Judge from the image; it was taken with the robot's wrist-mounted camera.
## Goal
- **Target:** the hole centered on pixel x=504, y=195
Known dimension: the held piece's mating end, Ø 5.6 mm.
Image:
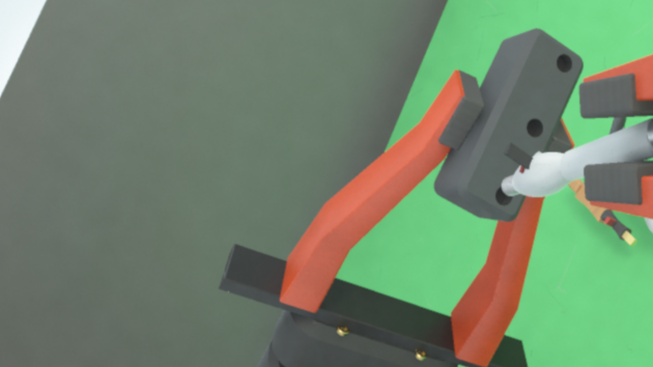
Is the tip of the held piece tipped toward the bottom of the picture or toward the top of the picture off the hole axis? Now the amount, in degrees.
13° down

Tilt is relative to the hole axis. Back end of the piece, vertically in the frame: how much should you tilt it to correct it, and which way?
13°, down

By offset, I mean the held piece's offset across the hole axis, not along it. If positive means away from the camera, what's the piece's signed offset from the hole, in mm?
-11.4 mm

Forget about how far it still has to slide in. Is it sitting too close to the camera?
Yes

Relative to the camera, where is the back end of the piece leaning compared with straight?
Away from the camera

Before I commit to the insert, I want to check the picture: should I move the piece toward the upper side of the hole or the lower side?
Move it toward the lower side in the picture.
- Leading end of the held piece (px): (509, 186)
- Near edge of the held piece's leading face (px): (501, 185)
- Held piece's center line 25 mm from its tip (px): (565, 167)
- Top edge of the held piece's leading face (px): (508, 177)
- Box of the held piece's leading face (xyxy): [501, 177, 517, 196]
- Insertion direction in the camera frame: [-0.42, 0.04, 0.91]
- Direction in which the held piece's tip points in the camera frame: [-0.53, 0.25, 0.81]
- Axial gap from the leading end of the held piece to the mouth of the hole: 24.1 mm
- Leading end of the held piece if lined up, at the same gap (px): (542, 198)
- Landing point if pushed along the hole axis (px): (473, 184)
